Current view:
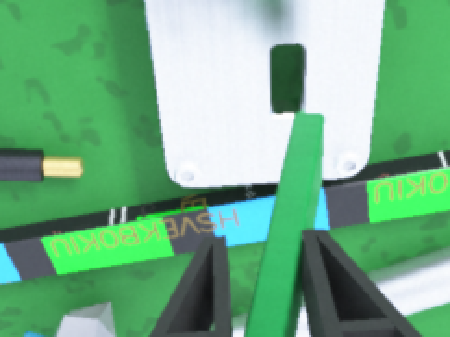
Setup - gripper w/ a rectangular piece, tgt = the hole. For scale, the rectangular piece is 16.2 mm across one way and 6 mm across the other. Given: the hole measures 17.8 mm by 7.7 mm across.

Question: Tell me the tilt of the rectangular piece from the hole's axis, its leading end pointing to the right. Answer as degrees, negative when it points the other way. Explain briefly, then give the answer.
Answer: Leading end at [309, 145]
50 mm back along its center line: [273, 326]
If it were straight, that would be at [344, 331]
The difference has a component of 68.5 px to the left
At about 6.37 px/mm, that's 68.5 / 6.37 = 10.8 mm
Its back end leans asin(10.8 / 50) = 12° that way, so its leading end points to the right
=> 12
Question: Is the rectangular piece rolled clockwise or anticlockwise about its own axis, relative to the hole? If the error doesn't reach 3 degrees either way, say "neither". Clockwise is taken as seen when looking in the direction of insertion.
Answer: neither
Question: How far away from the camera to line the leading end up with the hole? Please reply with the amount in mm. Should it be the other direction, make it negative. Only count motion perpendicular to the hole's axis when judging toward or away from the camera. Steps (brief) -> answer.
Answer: Leading end at [309, 145], hole at [287, 82]
Gap along the axis ≈ 27.4 mm
Pushed straight in, it lands at [295, 75]
Its miss has a component of 4.8 px nearer to the camera
Scale that way ≈ 3.88 px/mm
Offset = 4.8 / 3.88 = 1.2 mm
=> 1.2
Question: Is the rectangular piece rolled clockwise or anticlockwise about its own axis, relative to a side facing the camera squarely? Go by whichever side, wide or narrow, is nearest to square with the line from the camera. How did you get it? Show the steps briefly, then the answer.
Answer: Across its leading end, its midline runs from [296, 145] to [321, 146]
Square to the camera, that would run from [297, 143] to [321, 147]
So it's rolled about 9° anticlockwise
=> Anticlockwise
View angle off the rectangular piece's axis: 35 degrees
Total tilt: 13 degrees
